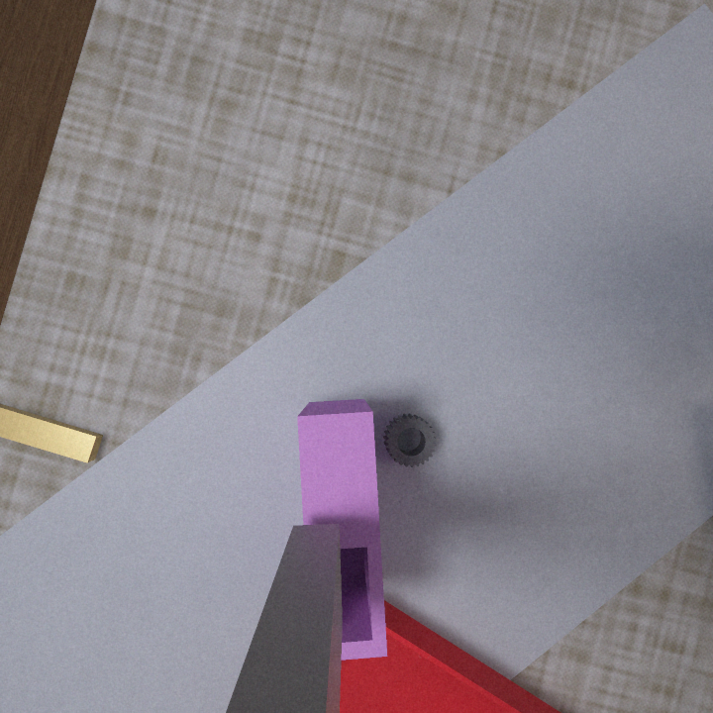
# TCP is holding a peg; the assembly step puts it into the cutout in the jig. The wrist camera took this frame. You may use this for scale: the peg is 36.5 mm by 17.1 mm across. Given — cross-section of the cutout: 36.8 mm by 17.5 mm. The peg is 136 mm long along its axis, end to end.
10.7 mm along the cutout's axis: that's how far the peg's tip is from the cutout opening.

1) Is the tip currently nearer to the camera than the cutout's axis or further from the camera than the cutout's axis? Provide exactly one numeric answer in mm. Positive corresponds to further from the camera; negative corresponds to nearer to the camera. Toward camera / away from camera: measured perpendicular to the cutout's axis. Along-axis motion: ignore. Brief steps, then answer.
Tip at (317, 573), cutout at (347, 595)
Gap along the axis ≈ 10.7 mm
Pushed straight in, it lands at (319, 561)
Its miss has a component of 33.4 px nearer to the camera
Scale that way ≈ 2.55 px/mm
Offset = 33.4 / 2.55 = 13.1 mm
Answer: -13.1
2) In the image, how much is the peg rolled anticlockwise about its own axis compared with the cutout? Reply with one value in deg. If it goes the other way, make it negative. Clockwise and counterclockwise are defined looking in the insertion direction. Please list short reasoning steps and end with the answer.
Across its tip, its midline runs from (294, 574) to (340, 573)
Matched to the cutout, that would run from (294, 575) to (340, 572)
So it's rolled about 2° clockwise
Answer: -2
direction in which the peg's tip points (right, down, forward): [-0.01, 0.02, 1.00]
